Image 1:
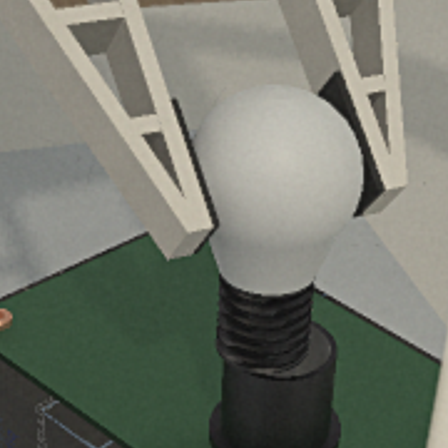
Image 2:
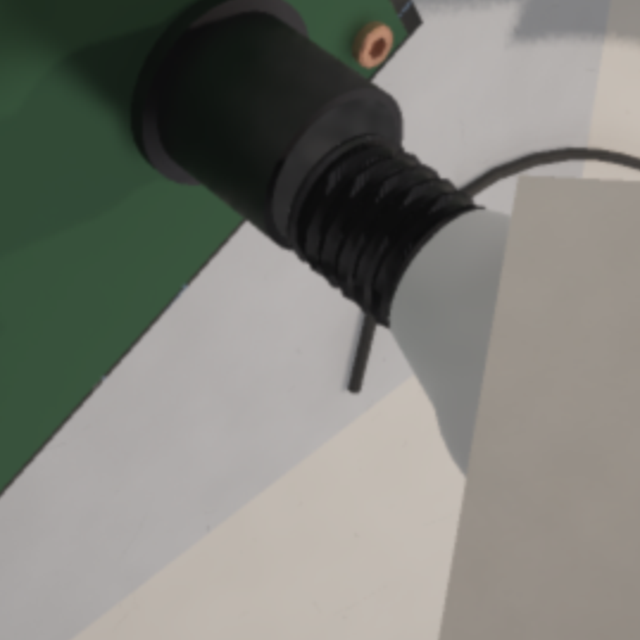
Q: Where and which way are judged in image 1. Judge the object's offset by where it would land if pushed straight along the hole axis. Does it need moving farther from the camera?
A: Yes.
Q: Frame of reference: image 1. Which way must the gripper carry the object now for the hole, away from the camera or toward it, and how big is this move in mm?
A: Away from the camera, 1.6 mm.
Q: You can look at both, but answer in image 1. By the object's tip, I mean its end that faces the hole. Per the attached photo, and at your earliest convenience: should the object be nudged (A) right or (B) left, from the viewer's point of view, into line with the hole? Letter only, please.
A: A
